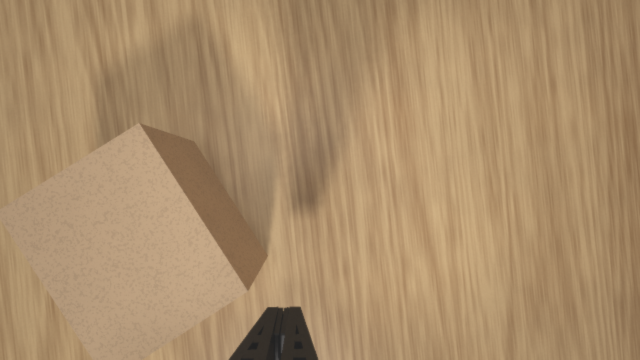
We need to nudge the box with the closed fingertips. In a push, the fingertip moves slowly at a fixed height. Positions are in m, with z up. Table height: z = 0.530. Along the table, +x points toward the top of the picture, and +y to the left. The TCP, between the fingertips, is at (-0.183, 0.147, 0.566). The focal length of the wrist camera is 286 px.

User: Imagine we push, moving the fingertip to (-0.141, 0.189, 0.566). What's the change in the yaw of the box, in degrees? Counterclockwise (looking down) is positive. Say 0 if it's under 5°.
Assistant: 34
